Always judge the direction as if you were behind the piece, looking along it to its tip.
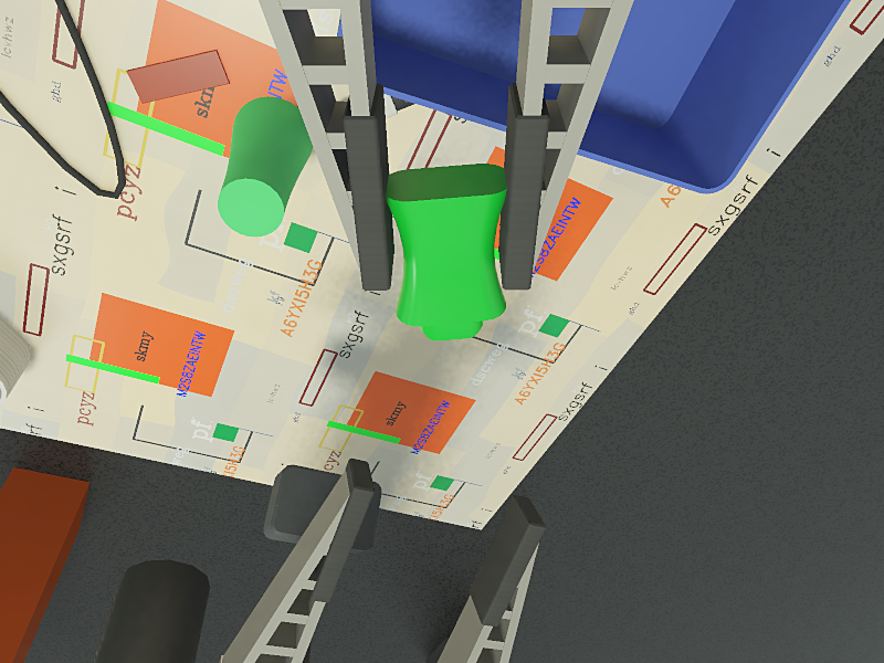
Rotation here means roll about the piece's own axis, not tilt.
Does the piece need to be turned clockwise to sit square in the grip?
Yes
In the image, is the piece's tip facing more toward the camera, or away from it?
Away
